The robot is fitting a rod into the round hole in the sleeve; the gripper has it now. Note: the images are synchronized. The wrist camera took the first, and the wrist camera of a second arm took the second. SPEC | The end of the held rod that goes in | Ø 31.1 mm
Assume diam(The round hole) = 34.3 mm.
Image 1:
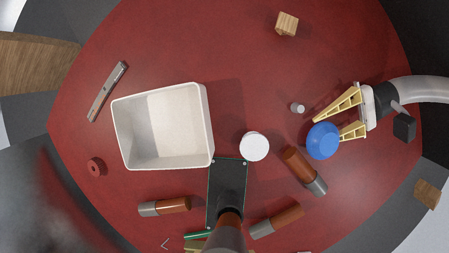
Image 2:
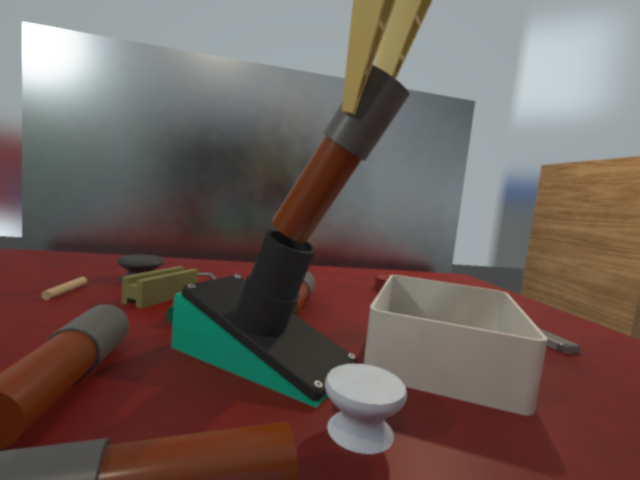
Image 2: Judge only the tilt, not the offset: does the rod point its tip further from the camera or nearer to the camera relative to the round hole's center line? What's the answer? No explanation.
further
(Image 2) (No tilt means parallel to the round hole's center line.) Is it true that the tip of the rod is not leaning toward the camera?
Yes
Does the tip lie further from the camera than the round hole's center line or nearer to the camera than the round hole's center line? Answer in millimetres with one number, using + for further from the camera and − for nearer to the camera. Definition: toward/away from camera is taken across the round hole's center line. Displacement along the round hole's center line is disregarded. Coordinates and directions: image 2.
1.6
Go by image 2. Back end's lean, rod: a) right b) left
a
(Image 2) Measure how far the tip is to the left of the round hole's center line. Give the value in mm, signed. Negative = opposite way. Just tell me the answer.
4.0
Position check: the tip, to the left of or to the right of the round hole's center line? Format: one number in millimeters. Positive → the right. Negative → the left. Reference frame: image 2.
-4.0
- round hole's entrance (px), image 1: (229, 217)
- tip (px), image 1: (229, 222)
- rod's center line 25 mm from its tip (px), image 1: (228, 227)
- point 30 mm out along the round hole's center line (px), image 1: (229, 227)
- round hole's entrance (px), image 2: (291, 240)
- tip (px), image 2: (289, 230)
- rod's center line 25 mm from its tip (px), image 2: (307, 203)
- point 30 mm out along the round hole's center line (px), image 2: (305, 204)
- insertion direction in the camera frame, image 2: [-0.37, 0.89, 0.26]
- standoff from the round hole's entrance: 6.8 mm
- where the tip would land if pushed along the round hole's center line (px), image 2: (286, 238)
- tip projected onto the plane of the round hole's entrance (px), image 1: (229, 220)
